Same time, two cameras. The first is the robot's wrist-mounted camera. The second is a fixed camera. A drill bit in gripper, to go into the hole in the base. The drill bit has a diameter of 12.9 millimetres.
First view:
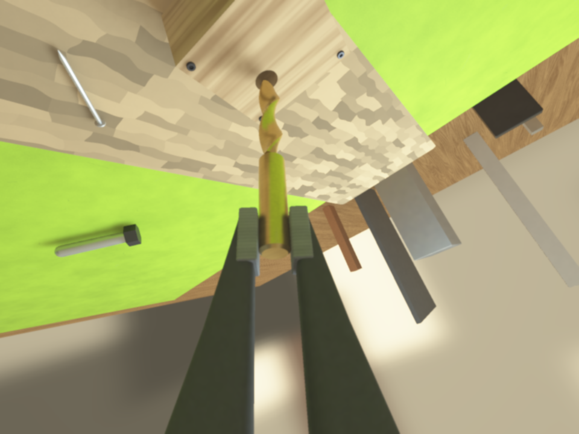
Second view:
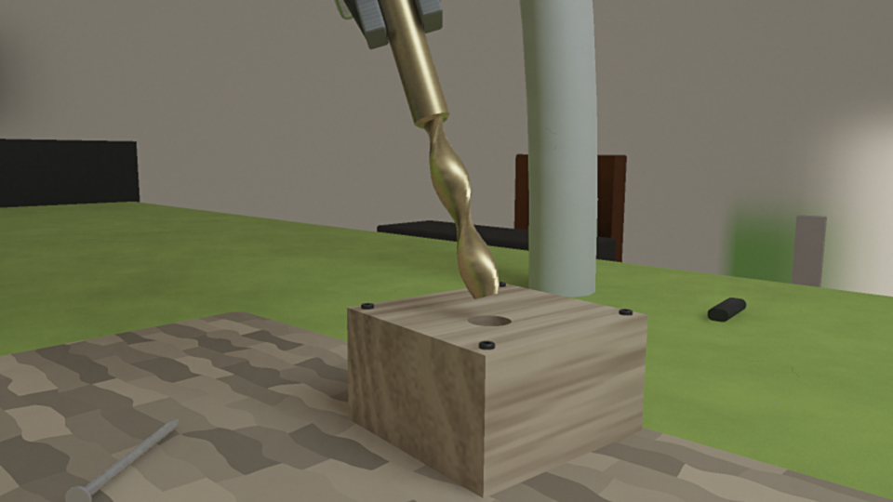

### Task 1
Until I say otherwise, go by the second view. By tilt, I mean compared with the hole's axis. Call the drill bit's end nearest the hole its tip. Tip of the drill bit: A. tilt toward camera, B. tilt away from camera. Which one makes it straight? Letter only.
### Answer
B

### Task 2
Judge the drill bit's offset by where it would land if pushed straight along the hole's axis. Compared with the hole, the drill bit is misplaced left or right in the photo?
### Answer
Left

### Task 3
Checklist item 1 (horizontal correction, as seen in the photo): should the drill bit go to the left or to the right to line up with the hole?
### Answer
Right

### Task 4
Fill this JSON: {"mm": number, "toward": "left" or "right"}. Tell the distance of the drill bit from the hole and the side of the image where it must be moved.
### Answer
{"mm": 1.2, "toward": "right"}

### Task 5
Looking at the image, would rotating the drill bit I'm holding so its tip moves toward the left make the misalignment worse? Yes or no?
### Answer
No

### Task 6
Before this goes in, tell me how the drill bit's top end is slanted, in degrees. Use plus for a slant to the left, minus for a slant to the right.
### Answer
+18°
